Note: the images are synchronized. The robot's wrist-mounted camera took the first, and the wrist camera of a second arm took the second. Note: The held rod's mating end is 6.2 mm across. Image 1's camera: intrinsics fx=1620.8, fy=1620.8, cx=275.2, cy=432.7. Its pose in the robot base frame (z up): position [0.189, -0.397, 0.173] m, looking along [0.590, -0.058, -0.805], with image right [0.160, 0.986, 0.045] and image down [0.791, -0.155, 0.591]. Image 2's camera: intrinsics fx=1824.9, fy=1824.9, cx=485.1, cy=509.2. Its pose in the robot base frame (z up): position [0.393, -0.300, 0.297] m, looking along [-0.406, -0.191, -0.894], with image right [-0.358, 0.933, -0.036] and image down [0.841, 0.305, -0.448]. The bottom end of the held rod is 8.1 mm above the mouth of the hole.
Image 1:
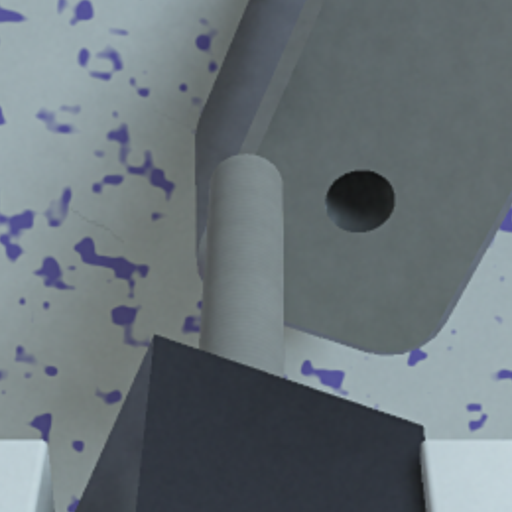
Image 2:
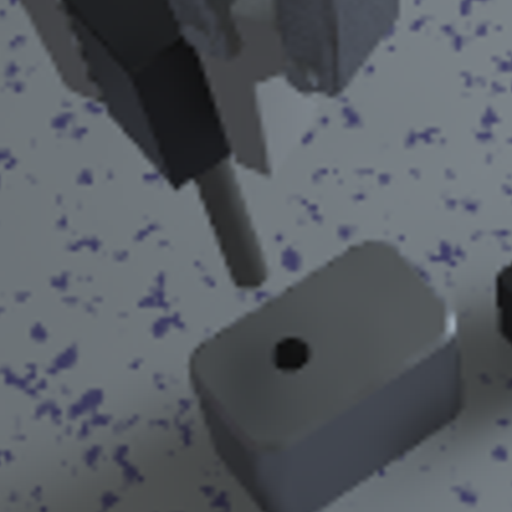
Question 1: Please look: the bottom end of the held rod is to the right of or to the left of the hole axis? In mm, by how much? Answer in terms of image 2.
3.1 mm left
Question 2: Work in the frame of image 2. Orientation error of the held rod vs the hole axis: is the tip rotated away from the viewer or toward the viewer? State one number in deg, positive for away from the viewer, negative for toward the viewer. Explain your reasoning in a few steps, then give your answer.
Tip at (249, 274)
50 mm back along its center line: (176, 70)
If it were straight, that would be at (194, 70)
The difference has a component of 4.6 px away from the viewer
At about 5.61 px/mm, that's 4.6 / 5.61 = 0.8 mm
Its tail end leans asin(0.8 / 50) = 1° that way, so its tip points toward the viewer
=> -1
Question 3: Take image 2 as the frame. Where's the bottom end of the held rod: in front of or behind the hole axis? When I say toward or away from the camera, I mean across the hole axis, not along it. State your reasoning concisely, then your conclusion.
Image 2: tip at (249, 274), hole at (290, 354)
Image 1: tip at (246, 186), hole at (360, 201)
Let g be the gap along the axis, d the offset away from image 2's camera, and s the offset to the right in image 2
s ≈ -3.1 mm
In image 2 it looks 14.2 mm out along the axis: 0.54 g + 0.84 d + 0.01 s = 14.2
In image 1 it looks -3.0 mm out along the axis: 0.48 g - 0.72 d - 0.5 s = -3.0
Solving: g = 8.1 mm, d = 11.7 mm
=> behind
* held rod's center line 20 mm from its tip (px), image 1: (242, 317)
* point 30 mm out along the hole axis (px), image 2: (264, 249)
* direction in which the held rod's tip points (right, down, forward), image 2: [0.09, 0.45, 0.89]
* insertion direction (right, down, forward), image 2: [0.04, 0.45, 0.89]
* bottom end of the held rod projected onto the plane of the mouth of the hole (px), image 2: (257, 301)
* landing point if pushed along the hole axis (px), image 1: (243, 144)
